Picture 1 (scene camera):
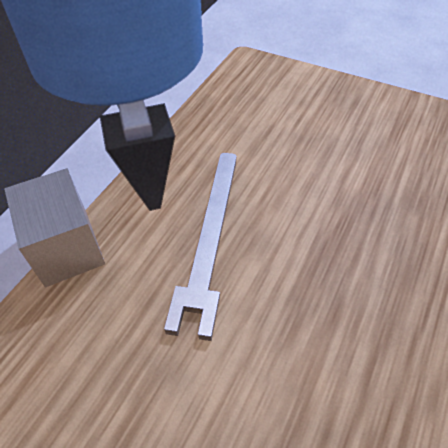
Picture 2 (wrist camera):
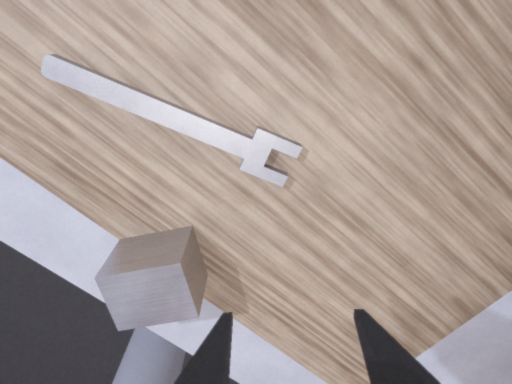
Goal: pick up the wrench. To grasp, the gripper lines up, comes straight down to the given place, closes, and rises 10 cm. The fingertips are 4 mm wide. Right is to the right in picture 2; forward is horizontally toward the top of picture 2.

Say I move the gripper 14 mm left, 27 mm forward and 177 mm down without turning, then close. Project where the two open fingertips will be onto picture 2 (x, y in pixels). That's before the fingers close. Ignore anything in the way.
(229, 140) and (291, 137)

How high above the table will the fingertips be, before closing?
5 mm

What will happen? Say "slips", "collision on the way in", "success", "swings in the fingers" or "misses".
collision on the way in
